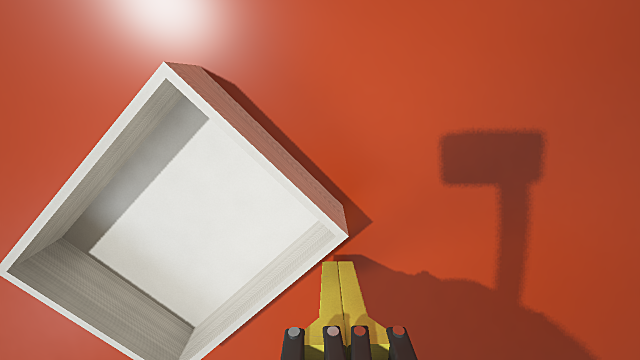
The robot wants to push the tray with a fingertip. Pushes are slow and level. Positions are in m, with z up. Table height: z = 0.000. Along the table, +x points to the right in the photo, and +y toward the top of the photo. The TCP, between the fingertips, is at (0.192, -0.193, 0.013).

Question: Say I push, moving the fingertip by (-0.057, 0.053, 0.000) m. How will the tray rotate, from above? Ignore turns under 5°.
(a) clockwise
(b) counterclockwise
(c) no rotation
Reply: b

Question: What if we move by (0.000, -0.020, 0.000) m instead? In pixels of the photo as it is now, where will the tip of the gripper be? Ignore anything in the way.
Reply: (336, 308)

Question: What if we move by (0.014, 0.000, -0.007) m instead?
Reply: (361, 272)

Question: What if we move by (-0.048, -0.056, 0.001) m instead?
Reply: (258, 356)

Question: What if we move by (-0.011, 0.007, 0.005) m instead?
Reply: (317, 274)

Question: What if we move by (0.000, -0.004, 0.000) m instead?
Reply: (337, 285)
